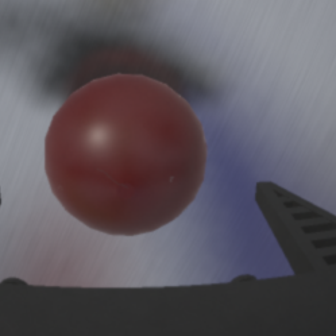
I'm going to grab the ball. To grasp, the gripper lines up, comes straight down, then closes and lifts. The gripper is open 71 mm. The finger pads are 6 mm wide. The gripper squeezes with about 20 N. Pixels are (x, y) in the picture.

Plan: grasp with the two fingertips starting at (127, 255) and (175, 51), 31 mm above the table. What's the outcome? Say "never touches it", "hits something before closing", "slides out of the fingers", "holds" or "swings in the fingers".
holds
